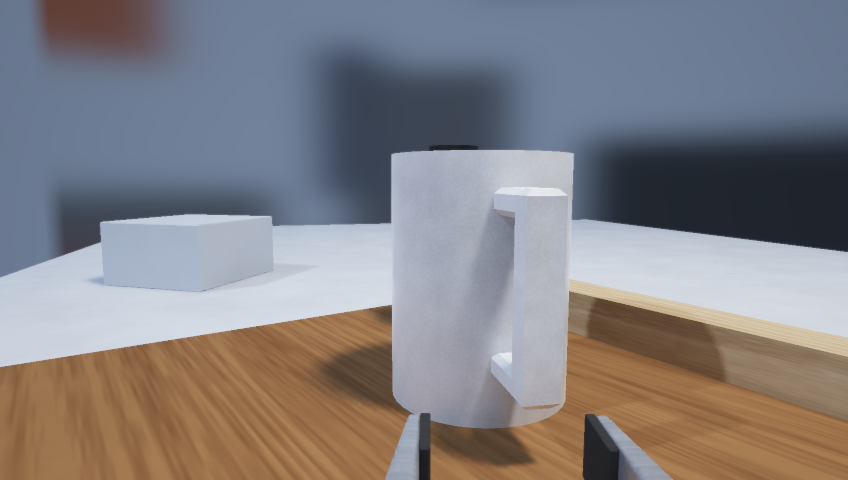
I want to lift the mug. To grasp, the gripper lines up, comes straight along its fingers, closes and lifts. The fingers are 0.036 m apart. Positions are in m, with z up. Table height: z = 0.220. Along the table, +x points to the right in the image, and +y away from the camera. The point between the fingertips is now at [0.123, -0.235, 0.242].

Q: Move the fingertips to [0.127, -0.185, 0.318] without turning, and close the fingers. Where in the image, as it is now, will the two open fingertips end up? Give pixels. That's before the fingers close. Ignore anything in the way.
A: [443, 136] and [558, 136]

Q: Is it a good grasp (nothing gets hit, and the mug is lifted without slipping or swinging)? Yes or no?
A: No

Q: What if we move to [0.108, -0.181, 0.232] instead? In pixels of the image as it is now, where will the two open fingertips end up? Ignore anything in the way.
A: [384, 394] and [490, 394]

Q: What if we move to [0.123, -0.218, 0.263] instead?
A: [429, 336] and [566, 337]
